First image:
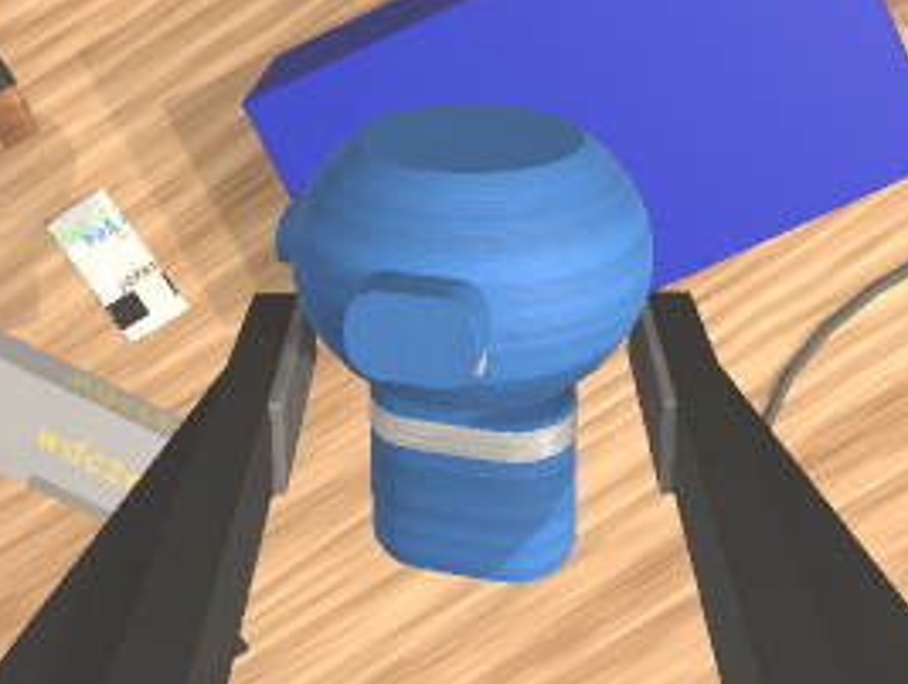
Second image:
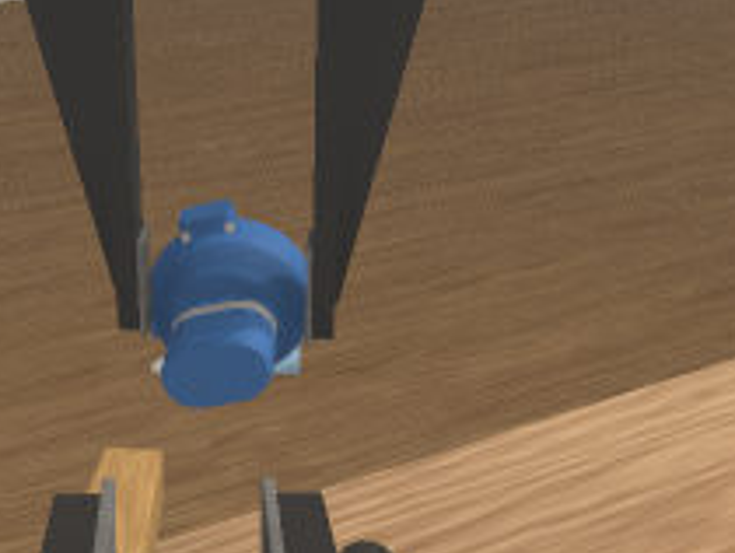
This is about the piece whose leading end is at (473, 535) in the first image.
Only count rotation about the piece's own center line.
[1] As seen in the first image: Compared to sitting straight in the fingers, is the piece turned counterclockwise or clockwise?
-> clockwise
